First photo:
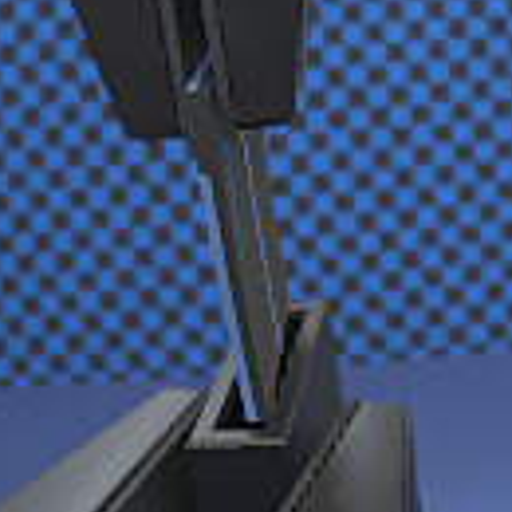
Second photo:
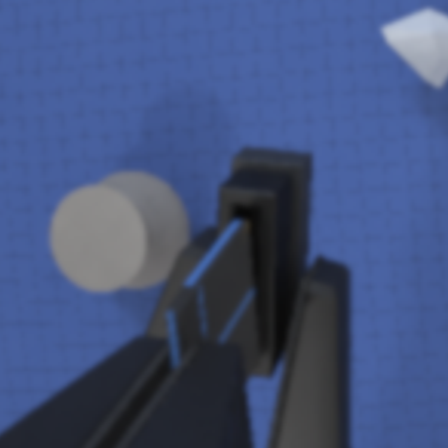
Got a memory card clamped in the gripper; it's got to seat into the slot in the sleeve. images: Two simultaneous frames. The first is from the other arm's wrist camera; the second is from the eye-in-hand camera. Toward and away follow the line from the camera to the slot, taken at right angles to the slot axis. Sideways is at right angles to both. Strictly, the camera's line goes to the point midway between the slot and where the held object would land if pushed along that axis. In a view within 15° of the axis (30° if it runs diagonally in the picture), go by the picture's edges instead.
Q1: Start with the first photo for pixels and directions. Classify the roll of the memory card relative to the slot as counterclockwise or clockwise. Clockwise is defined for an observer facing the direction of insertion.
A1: Counterclockwise
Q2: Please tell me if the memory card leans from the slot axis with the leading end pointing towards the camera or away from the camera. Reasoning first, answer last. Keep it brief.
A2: Leading end at (270,356)
20 mm back along its center line: (236,169)
If it were straight, that would be at (246,163)
The difference has a component of 4.9 px towards the camera
At about 3.17 px/mm, that's 4.9 / 3.17 = 1.5 mm
Its back end leans asin(1.5 / 20) = 4° that way, so its leading end points away from the camera
=> Away
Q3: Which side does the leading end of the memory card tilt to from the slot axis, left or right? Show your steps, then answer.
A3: Leading end at (270,356)
20 mm back along its center line: (236,169)
If it were straight, that would be at (246,163)
The difference has a component of 10.1 px left
At about 10.49 px/mm, that's 10.1 / 10.49 = 1.0 mm
Its back end leans asin(1.0 / 20) = 3° that way, so its leading end points right
=> Right
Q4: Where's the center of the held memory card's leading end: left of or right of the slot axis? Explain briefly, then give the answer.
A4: Leading end at (270,356), slot at (264,364)
Gap along the axis ≈ 1.1 mm
Pushed straight in, it lands at (271,366)
Its miss has a component of 7.3 px right
Scale that way ≈ 9.87 px/mm
Offset = 7.3 / 9.87 = 0.7 mm
=> Right
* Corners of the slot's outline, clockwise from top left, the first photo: (267,311), (303,310), (261,427), (219,427)
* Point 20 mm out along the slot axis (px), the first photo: (239,173)
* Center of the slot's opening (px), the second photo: (243,286)
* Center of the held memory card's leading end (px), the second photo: (247,292)
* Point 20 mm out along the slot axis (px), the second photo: (210,333)
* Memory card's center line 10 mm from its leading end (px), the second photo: (229,319)
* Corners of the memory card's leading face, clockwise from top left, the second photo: (235,219), (248,220), (259,360), (247,359)
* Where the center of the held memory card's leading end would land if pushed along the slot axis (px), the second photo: (249,289)
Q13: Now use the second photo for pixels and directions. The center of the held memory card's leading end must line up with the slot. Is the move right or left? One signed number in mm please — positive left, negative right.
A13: +0.8
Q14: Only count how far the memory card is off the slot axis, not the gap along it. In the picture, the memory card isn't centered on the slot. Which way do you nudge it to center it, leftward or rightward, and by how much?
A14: Leftward, 0.8 mm
